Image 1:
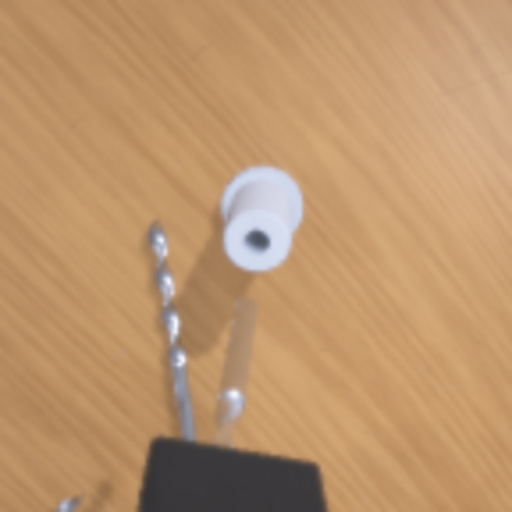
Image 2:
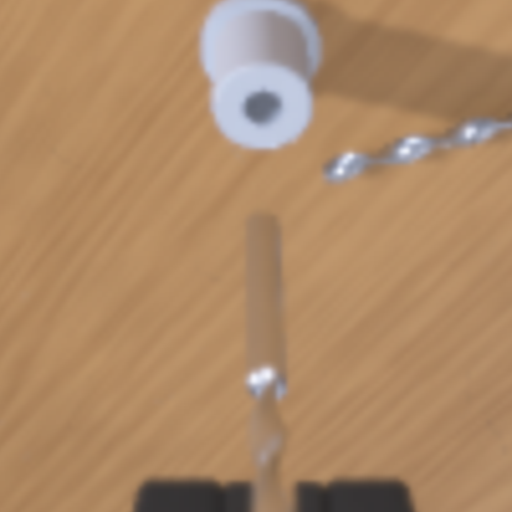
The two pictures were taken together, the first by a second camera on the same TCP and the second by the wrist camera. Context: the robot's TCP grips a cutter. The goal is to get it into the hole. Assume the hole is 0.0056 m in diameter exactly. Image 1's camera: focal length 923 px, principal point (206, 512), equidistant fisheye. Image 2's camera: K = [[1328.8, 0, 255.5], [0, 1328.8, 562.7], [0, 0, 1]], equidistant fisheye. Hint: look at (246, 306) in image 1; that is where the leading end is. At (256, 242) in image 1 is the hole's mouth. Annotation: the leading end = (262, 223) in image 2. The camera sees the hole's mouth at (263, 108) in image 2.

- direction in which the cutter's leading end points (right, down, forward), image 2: [-0.01, -0.75, 0.66]
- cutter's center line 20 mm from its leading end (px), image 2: (265, 325)
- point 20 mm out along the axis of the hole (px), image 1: (249, 286)
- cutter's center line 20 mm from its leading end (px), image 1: (237, 366)
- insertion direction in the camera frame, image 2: [-0.01, -0.75, 0.66]
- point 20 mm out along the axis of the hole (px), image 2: (266, 183)
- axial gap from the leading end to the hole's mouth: 2.91 cm
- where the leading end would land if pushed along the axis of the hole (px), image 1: (257, 239)
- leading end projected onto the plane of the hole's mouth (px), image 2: (258, 108)
